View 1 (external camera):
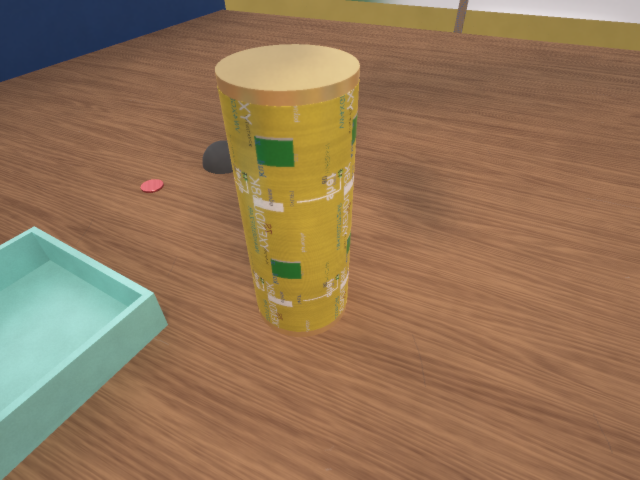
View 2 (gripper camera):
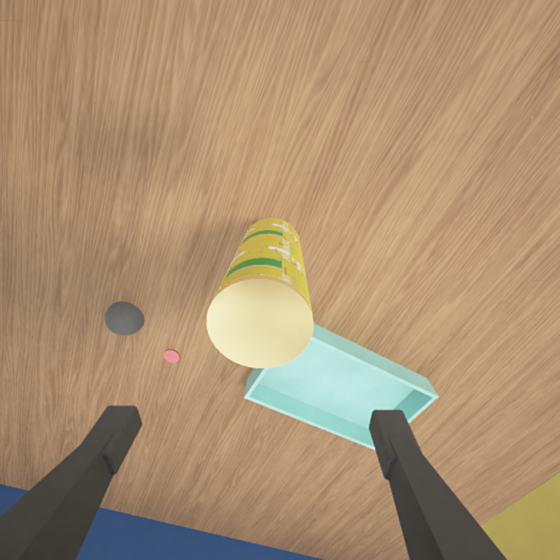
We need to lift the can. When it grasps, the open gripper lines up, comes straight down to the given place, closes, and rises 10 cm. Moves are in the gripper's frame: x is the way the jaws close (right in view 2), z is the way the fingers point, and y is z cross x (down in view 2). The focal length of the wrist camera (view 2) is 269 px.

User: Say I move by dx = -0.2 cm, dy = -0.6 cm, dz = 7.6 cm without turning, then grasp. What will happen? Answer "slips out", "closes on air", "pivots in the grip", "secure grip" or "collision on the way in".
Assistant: secure grip

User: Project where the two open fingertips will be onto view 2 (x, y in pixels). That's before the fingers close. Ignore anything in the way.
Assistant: (196, 298) and (331, 299)

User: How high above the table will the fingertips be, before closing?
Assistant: 10.3 cm

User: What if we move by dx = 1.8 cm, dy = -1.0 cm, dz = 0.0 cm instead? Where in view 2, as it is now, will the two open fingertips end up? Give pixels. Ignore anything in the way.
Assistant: (186, 395) and (427, 398)

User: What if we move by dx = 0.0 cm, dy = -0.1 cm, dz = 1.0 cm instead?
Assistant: (152, 391) and (362, 394)

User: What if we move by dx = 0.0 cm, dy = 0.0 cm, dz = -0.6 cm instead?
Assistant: (131, 430) and (373, 434)

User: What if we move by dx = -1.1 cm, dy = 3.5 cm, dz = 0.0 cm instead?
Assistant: (133, 472) and (331, 476)

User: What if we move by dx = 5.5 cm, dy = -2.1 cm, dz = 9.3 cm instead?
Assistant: (290, 265) and (420, 266)

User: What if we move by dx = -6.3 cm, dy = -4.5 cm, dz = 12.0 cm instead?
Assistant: (120, 217) and (237, 218)

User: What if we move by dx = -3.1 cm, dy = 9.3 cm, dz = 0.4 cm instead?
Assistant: (124, 531) and (282, 534)
